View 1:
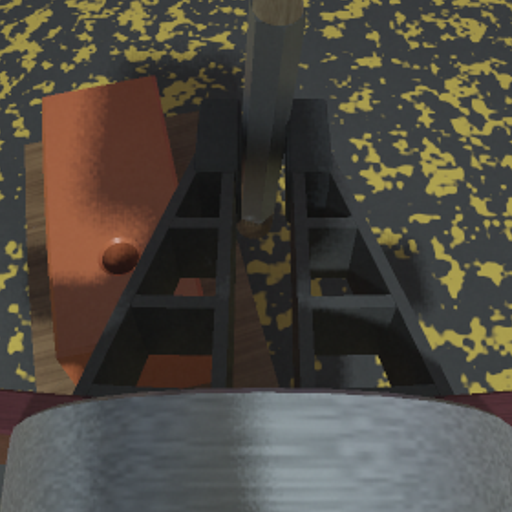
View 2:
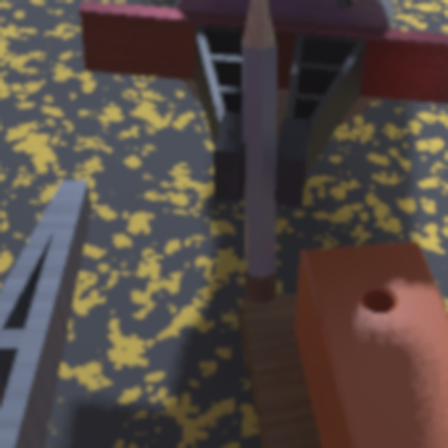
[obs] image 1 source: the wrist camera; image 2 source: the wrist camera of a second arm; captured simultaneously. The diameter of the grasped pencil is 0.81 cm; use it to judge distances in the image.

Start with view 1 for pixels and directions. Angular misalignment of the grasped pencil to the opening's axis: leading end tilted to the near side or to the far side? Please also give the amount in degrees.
10.2° to the far side
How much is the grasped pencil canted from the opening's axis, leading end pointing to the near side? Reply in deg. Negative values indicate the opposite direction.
-10.2
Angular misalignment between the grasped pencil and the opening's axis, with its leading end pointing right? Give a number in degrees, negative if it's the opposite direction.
-1.3
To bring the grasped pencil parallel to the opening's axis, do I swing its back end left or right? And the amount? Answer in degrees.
1.3° left
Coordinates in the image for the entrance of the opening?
[119, 256]
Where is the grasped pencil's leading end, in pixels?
[253, 224]
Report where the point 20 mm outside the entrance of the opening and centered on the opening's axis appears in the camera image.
[102, 204]
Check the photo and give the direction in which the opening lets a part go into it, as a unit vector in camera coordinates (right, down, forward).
[0.00, 0.64, 0.77]
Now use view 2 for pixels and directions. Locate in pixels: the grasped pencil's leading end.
[261, 296]
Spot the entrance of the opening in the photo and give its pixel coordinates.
[378, 299]
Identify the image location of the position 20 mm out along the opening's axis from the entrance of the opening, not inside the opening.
[388, 243]
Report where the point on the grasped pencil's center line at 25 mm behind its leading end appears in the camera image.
[260, 212]
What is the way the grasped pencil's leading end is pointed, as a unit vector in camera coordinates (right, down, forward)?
[-0.01, 0.88, 0.48]
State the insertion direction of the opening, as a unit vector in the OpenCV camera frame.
[-0.06, 0.78, 0.62]
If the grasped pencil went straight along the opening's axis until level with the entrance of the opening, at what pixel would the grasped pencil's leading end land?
[260, 306]
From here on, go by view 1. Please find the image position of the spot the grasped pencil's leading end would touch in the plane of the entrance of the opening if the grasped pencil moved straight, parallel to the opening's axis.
[253, 233]
